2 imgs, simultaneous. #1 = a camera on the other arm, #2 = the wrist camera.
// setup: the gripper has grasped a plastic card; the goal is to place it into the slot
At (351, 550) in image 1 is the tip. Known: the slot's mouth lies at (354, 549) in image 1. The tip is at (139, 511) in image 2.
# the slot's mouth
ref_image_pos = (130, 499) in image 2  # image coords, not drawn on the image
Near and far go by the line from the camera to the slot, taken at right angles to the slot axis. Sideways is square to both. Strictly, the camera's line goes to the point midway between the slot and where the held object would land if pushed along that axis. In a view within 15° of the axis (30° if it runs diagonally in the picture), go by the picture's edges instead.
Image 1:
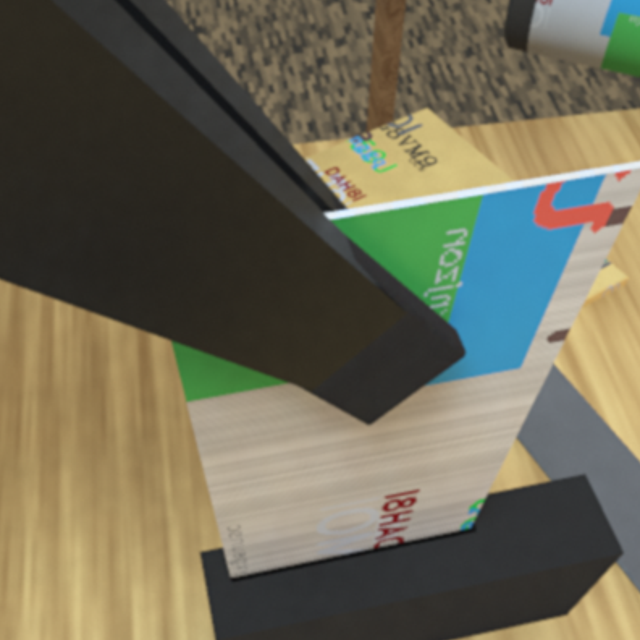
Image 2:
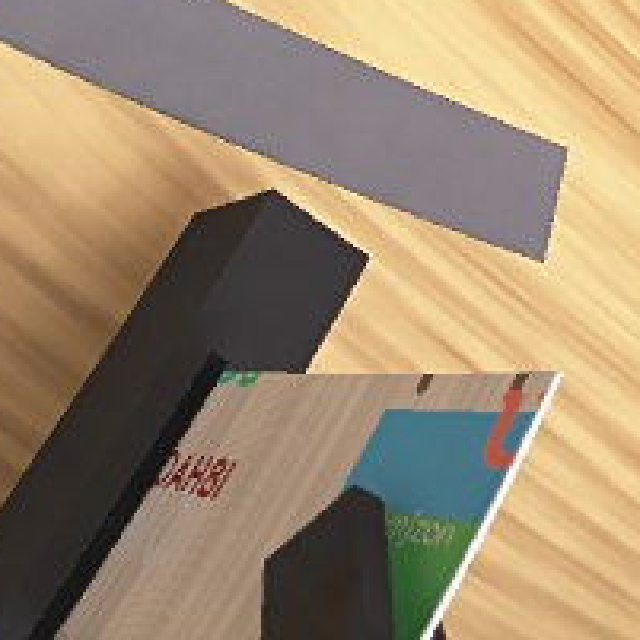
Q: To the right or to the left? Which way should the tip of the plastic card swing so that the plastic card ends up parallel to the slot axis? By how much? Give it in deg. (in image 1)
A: 1° right
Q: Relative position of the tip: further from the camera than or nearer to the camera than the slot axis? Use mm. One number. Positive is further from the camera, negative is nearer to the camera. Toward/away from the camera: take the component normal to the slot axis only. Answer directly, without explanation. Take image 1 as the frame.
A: -1.7
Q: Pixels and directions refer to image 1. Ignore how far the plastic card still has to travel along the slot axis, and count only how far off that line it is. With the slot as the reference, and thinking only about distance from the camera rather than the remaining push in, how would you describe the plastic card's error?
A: Closer to the camera than the target
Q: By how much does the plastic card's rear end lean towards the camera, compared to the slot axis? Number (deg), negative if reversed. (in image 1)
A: 2
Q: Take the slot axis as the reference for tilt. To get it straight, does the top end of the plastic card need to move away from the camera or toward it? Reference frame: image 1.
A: Away
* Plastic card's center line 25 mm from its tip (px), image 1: (360, 494)
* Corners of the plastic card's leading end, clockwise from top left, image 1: (236, 572), (463, 525), (464, 529), (237, 576)
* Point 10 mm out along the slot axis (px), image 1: (357, 528)
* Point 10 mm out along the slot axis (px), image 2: (151, 505)
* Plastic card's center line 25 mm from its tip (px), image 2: (204, 531)
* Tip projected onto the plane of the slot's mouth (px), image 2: (134, 510)
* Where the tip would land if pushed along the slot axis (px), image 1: (351, 556)
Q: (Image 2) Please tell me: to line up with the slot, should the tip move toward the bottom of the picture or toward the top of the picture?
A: Up
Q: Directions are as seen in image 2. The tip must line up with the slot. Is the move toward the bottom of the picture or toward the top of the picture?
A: Up
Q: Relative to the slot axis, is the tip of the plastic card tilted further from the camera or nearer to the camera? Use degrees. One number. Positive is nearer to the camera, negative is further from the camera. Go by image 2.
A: 2
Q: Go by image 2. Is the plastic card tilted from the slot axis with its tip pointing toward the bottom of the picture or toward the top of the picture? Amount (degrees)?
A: 1° up
